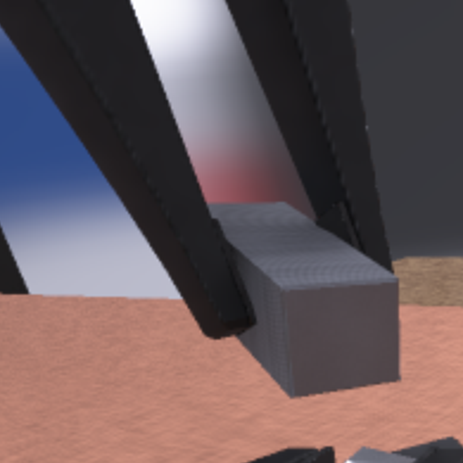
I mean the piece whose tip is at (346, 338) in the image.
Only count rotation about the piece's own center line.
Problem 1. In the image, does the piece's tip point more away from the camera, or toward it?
toward
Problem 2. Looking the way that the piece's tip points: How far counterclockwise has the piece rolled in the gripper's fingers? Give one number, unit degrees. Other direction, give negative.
5.3
